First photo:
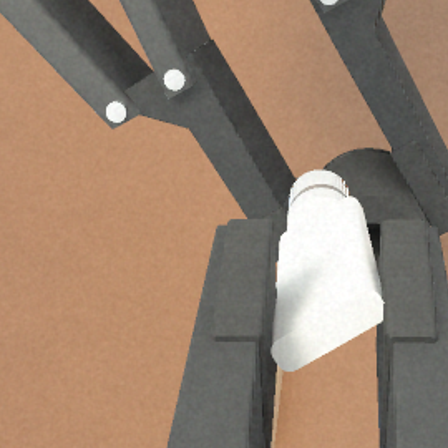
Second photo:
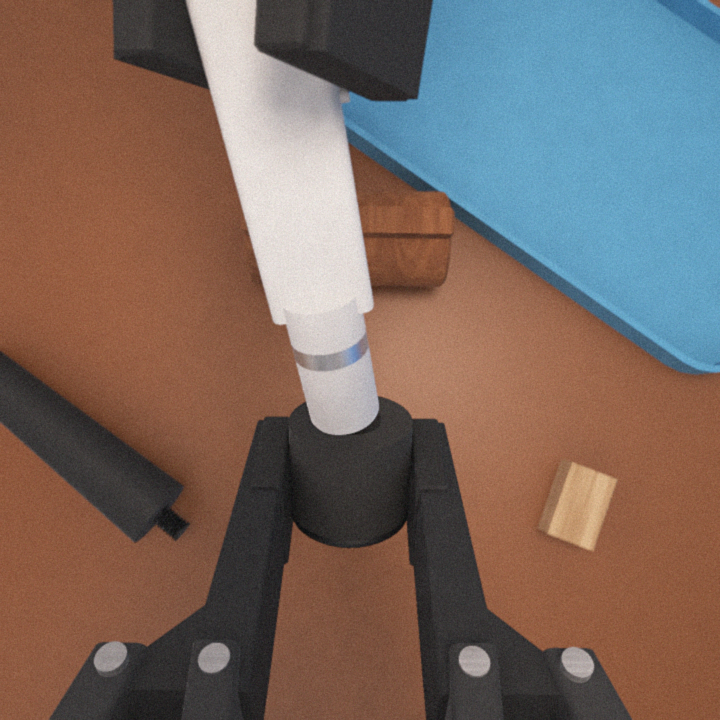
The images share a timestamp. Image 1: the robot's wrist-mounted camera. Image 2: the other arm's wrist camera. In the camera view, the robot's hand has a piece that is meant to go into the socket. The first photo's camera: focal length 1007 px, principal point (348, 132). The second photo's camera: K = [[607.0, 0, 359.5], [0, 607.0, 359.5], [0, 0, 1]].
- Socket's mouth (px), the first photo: (370, 250)
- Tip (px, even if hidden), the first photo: (319, 199)
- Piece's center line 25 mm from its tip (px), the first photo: (322, 233)
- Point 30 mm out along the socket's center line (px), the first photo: (374, 333)
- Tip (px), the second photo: (345, 412)
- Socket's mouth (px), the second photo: (350, 419)
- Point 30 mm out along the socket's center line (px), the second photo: (352, 283)
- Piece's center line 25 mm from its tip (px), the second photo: (317, 284)
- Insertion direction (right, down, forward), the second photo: [-0.01, 0.92, 0.38]
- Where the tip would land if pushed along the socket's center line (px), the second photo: (344, 477)
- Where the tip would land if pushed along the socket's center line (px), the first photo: (321, 168)
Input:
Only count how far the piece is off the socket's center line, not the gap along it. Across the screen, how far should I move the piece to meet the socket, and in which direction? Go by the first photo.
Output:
10.3 mm to the right
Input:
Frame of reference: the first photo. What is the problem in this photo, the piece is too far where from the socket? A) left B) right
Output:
A
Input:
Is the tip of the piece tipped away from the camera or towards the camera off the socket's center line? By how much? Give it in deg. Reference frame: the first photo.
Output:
15 deg away
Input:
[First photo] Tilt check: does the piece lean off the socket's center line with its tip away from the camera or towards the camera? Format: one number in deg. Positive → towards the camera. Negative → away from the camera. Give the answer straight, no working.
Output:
-15
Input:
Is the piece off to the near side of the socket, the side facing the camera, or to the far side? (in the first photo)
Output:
near
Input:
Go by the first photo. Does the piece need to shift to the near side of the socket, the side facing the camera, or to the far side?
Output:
far
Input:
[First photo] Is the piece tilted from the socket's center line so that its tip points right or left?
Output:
Left
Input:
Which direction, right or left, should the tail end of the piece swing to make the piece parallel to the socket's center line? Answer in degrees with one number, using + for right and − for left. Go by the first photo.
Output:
-2
